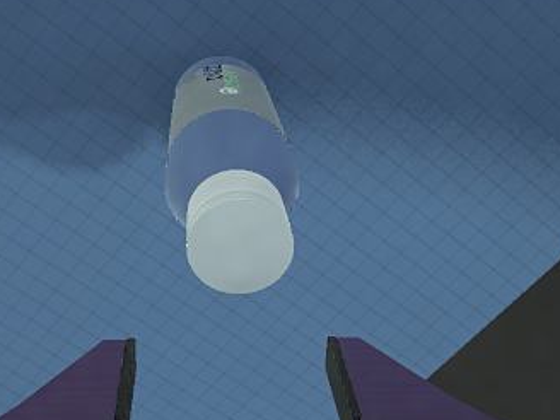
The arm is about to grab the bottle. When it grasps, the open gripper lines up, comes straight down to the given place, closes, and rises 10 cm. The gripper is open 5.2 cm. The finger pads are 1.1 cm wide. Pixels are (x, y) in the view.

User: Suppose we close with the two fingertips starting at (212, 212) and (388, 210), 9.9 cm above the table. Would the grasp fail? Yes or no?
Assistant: Yes
